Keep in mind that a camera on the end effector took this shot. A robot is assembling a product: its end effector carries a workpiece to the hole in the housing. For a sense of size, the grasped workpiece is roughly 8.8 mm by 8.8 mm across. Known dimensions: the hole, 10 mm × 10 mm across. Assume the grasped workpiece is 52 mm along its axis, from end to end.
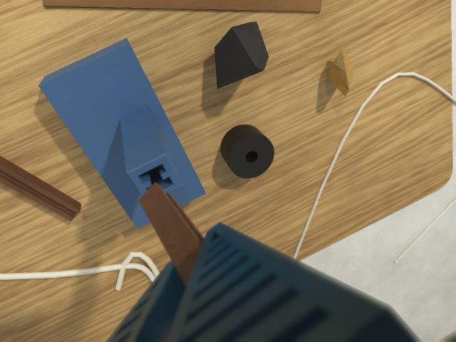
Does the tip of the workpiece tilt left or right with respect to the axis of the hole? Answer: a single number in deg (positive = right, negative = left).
-9
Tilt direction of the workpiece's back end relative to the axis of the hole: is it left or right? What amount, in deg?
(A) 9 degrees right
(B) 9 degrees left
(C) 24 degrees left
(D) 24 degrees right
A
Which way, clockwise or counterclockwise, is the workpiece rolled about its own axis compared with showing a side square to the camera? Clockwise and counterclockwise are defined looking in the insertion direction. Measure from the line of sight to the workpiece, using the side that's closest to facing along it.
Counterclockwise
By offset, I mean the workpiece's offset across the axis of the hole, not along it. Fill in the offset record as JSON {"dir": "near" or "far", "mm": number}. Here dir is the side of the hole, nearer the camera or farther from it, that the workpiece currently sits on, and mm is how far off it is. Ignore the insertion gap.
{"dir": "far", "mm": 2.5}
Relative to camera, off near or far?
Far
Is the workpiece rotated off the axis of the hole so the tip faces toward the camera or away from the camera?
Away
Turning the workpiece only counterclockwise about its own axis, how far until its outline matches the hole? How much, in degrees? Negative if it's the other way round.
-18
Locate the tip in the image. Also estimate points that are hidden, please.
(155, 197)
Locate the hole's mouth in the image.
(156, 180)
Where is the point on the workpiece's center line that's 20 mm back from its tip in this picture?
(172, 223)
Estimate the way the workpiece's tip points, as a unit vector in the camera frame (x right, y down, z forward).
[-0.43, -0.34, 0.84]
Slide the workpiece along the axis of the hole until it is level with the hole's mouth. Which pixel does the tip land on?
(152, 186)
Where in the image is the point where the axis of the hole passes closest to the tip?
(158, 190)
